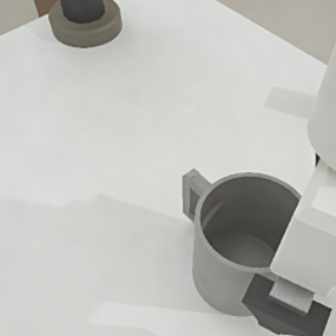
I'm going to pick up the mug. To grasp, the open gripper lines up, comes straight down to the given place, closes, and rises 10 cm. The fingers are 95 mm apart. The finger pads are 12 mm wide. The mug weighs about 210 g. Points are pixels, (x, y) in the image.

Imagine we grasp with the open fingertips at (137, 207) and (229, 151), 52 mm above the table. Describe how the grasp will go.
It's held firmly, and lifts cleanly.
